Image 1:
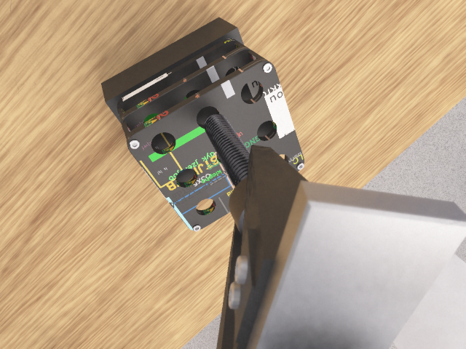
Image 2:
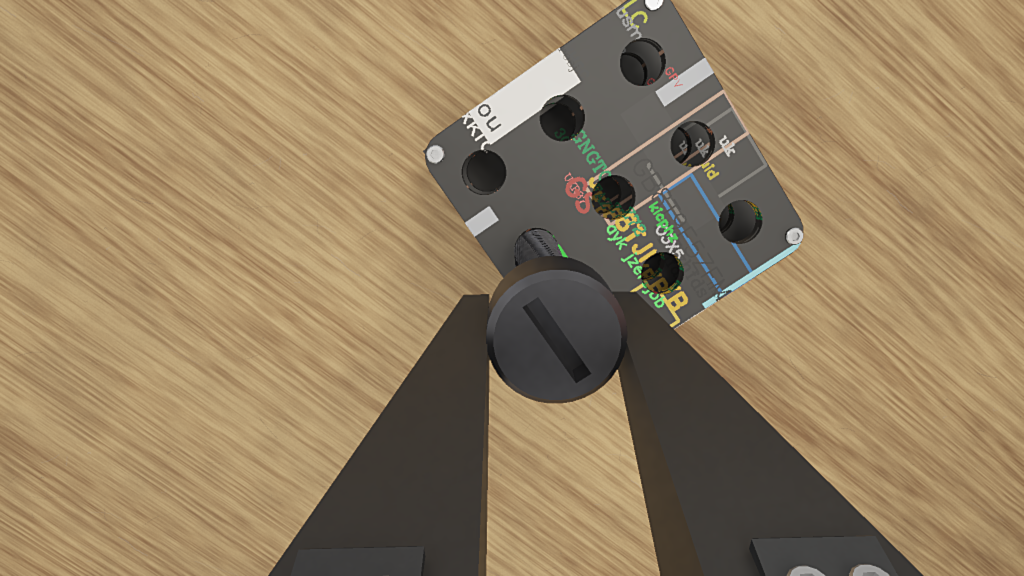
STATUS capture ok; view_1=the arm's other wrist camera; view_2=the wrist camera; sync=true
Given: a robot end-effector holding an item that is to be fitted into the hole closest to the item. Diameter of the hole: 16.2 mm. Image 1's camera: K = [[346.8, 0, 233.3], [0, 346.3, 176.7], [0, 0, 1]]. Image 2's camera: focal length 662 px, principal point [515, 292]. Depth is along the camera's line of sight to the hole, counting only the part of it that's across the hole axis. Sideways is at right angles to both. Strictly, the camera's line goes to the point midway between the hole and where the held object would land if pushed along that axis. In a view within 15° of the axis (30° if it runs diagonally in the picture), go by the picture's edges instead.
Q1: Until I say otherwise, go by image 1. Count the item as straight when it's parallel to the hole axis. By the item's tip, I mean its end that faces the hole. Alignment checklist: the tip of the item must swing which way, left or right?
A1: left
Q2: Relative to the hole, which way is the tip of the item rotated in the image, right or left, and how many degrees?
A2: Right, 3 degrees
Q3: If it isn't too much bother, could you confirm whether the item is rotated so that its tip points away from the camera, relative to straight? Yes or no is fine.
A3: Yes
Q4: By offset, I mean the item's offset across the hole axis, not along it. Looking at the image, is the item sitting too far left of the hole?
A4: No
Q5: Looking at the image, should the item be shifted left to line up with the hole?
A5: Yes
